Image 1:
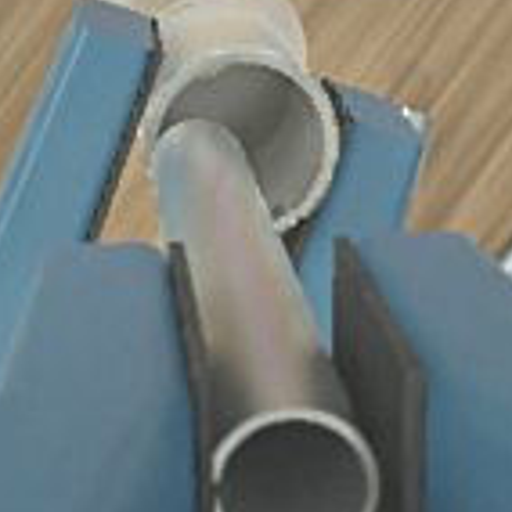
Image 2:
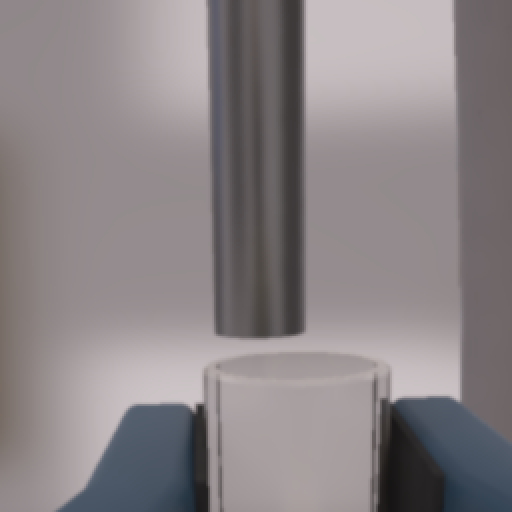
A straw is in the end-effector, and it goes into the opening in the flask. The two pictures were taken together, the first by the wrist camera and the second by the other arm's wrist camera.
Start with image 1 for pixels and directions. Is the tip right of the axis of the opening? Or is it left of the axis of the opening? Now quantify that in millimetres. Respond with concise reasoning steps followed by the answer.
Tip at [197, 166], opening at [241, 146]
Gap along the axis ≈ 3.8 mm
Pushed straight in, it lands at [195, 158]
Its miss has a component of 45.7 px left
Scale that way ≈ 10.27 px/mm
Offset = 45.7 / 10.27 = 4.4 mm
Answer: left, 4.4 mm
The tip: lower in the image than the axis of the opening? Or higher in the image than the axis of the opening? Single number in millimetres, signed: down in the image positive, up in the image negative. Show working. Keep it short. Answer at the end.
Tip at [197, 166], opening at [241, 146]
Gap along the axis ≈ 3.8 mm
Pushed straight in, it lands at [195, 158]
Its miss has a component of 11.5 px down in the image
Scale that way ≈ 10.14 px/mm
Offset = 11.5 / 10.14 = 1.1 mm
Answer: 1.1
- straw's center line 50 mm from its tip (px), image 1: [242, 318]
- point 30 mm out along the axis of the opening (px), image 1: [272, 219]
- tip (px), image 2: [259, 332]
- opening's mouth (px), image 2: [296, 364]
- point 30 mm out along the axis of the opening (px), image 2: [295, 48]
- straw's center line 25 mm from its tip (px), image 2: [256, 60]
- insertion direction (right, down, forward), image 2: [0.03, 0.96, 0.28]
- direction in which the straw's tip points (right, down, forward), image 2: [0.03, 0.96, 0.28]
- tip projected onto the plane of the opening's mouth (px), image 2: [260, 370]
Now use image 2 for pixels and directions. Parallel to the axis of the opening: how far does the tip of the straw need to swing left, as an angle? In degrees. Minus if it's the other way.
0
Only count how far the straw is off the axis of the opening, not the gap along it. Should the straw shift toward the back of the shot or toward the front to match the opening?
Toward the back
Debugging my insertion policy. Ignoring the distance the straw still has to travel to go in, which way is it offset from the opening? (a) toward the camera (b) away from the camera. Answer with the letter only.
a
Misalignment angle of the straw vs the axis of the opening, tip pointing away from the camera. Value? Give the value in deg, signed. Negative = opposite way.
0
